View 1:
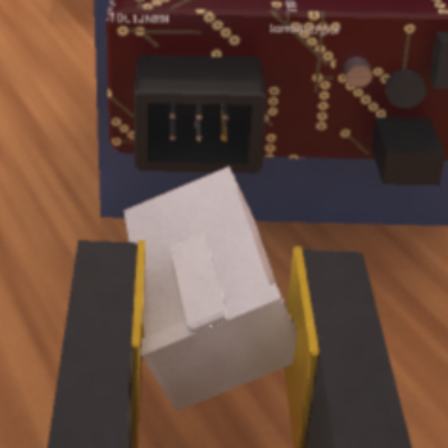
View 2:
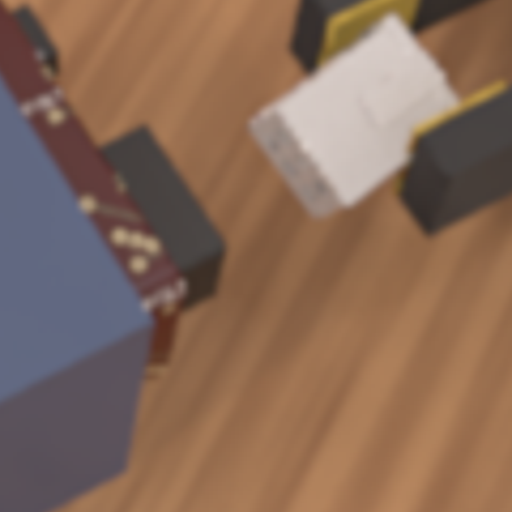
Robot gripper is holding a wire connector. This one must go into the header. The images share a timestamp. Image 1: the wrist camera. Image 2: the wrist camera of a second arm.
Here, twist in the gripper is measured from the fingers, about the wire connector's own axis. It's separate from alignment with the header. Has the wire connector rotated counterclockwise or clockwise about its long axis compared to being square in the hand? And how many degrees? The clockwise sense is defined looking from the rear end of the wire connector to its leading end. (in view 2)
counterclockwise, 23 degrees
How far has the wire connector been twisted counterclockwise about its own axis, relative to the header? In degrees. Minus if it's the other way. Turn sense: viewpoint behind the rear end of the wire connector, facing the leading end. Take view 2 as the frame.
22
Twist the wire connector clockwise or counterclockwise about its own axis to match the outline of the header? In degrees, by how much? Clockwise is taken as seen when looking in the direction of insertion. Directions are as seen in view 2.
clockwise, 22 degrees
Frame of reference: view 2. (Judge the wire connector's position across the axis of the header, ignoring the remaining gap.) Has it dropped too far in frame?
Yes
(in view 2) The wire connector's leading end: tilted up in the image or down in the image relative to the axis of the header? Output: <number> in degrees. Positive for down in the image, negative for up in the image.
10
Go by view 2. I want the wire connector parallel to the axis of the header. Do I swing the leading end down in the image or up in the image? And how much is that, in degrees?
up, 10 degrees
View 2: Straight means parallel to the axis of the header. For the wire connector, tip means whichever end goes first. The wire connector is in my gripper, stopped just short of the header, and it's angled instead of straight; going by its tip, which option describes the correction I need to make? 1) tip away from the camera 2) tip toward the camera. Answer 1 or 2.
1
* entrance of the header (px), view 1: (199, 134)
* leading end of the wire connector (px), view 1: (189, 213)
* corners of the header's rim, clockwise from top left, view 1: (147, 102), (252, 104), (249, 164), (147, 162)
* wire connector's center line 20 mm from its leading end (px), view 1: (222, 339)
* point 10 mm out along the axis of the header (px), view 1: (200, 178)
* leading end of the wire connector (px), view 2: (295, 165)
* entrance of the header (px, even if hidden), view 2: (182, 209)
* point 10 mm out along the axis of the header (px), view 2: (246, 176)
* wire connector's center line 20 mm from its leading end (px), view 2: (401, 83)
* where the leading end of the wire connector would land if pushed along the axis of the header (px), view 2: (188, 220)
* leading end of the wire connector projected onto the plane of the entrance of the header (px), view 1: (188, 135)
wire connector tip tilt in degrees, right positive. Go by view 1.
-11
